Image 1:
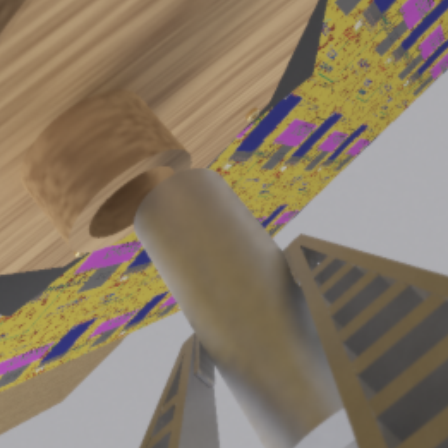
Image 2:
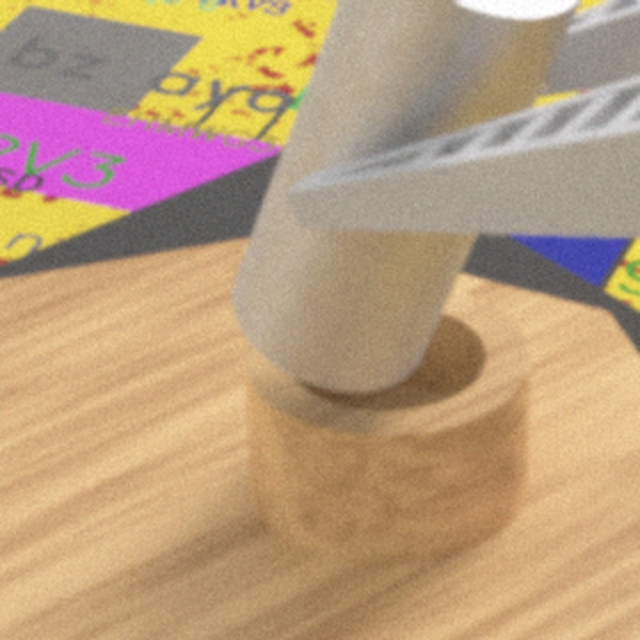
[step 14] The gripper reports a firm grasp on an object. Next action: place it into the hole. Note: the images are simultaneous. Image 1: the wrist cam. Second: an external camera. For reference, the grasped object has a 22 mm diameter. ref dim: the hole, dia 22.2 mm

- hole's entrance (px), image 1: (133, 203)
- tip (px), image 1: (181, 209)
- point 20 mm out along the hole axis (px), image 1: (191, 275)
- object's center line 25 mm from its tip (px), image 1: (243, 296)
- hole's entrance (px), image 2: (387, 356)
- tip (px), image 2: (330, 316)
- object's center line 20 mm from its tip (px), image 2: (383, 186)
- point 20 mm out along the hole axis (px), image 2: (383, 199)
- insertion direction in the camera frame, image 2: [-0.04, 0.81, 0.59]
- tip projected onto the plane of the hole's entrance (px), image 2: (332, 375)
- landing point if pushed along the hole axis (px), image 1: (159, 183)
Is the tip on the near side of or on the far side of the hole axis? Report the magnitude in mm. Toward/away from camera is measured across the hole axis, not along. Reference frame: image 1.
1.3 mm to the far side
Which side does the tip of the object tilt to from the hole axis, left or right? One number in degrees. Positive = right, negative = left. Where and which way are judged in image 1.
5
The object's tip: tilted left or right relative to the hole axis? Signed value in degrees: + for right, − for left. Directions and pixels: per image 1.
5
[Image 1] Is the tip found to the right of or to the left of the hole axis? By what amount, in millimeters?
7.0 mm right
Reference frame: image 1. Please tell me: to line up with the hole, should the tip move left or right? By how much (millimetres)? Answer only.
7.0 mm left
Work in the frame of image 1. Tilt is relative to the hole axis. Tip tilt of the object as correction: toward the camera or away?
As correction, the tip should be tilted 21° toward the camera.
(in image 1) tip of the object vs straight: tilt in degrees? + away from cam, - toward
+21°
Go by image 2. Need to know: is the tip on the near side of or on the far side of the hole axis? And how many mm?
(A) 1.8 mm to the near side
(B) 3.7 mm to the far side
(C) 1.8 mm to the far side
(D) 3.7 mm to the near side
D
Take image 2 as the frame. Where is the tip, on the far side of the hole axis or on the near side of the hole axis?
near side
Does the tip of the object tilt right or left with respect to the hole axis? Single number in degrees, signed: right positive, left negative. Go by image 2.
-18
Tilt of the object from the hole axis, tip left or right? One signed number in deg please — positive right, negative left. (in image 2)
-18
